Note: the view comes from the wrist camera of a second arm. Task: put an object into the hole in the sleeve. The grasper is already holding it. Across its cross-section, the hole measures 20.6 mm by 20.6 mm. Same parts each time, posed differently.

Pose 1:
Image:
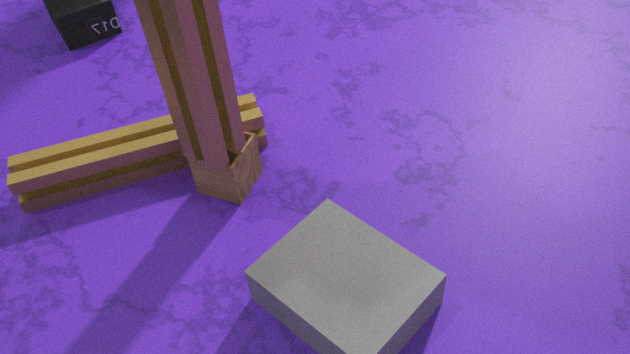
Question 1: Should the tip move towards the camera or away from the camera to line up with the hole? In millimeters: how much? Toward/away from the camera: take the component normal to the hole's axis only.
away, 5.1 mm

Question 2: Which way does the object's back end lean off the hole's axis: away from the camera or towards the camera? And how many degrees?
towards, 4°

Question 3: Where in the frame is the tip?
(215, 149)

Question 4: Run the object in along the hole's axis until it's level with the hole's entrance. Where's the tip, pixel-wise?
(216, 153)

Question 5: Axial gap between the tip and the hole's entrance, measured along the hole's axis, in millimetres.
2.8 mm

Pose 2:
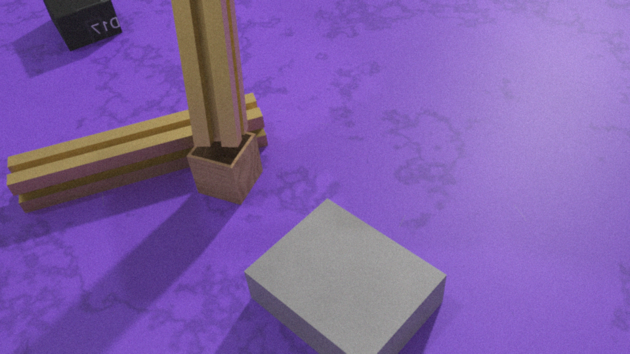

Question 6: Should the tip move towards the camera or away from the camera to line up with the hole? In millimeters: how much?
towards, 1.6 mm

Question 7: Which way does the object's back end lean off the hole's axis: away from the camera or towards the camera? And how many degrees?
away, 16°

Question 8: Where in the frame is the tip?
(221, 137)

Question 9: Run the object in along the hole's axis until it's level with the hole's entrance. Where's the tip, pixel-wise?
(223, 142)

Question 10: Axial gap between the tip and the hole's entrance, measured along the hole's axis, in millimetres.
3.2 mm

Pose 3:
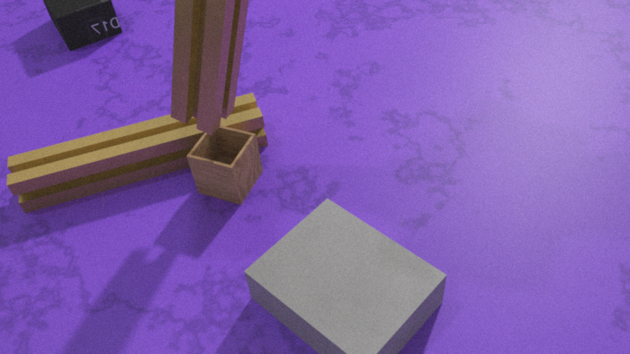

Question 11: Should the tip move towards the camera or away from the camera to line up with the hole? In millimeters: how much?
towards, 3.2 mm

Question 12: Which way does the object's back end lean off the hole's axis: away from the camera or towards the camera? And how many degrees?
towards, 5°

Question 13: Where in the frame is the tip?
(202, 113)

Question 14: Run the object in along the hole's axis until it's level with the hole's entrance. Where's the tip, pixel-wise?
(210, 142)

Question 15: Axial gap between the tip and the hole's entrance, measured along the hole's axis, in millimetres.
17.8 mm

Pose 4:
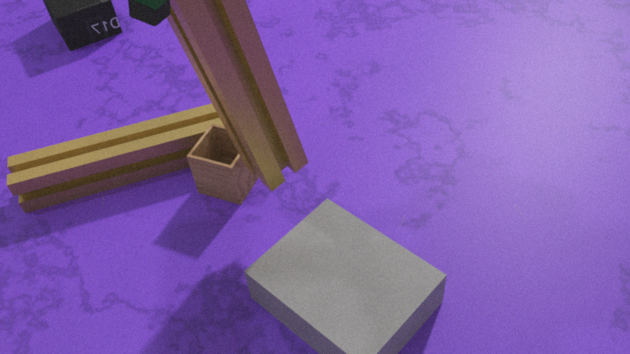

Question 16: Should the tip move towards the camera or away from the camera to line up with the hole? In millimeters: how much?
away, 26.3 mm

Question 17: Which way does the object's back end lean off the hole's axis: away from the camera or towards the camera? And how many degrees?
towards, 5°

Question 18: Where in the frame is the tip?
(276, 164)

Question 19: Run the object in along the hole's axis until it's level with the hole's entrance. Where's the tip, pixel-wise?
(278, 174)

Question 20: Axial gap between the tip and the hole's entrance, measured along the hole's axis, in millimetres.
6.4 mm

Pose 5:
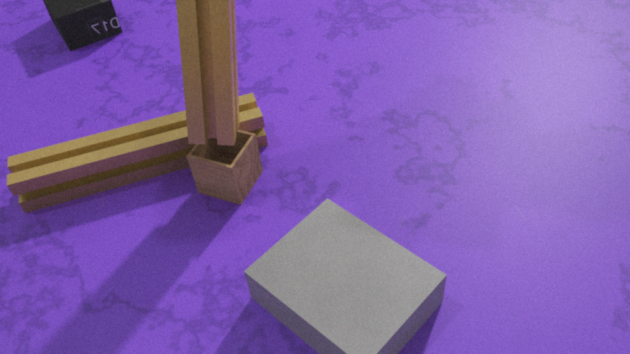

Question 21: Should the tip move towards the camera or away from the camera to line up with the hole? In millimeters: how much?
towards, 1.1 mm

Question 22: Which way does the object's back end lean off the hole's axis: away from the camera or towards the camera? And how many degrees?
away, 11°

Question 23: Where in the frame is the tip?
(214, 133)

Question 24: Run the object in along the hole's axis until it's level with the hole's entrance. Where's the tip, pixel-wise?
(217, 144)

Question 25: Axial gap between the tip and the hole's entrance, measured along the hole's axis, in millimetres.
6.6 mm

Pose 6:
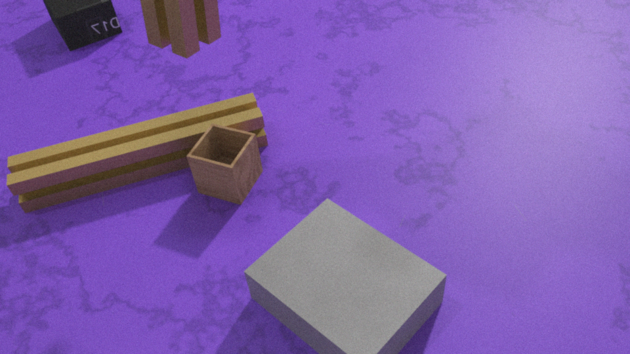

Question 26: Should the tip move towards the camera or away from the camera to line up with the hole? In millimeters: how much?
towards, 3.2 mm

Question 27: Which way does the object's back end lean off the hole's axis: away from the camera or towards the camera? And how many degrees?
away, 3°

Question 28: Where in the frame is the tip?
(185, 40)

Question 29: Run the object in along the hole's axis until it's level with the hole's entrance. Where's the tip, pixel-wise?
(212, 142)

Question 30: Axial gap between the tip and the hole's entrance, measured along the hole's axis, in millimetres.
55.5 mm

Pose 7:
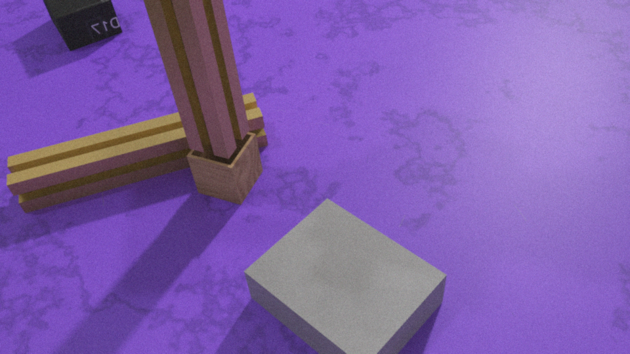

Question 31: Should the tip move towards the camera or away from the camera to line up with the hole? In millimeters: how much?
0.0 mm

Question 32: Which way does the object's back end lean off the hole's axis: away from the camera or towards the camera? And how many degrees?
0°

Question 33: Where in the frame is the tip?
(220, 139)

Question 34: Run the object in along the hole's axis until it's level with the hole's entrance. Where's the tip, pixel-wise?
(221, 144)

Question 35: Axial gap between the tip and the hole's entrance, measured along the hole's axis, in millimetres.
3.6 mm

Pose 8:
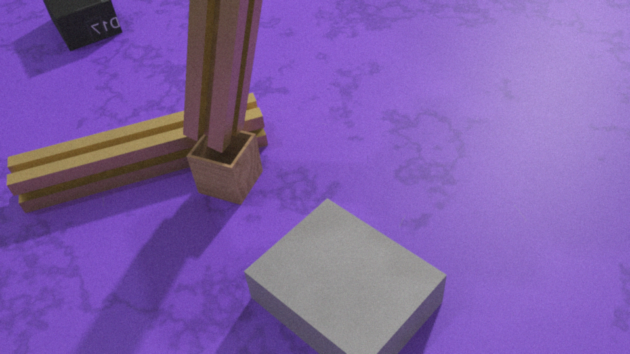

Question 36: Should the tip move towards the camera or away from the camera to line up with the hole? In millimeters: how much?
towards, 4.4 mm

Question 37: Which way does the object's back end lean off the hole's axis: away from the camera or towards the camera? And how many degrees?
towards, 5°

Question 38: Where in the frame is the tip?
(213, 131)

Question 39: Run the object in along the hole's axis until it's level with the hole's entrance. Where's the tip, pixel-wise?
(216, 139)

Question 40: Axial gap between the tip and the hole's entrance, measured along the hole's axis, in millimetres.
5.4 mm
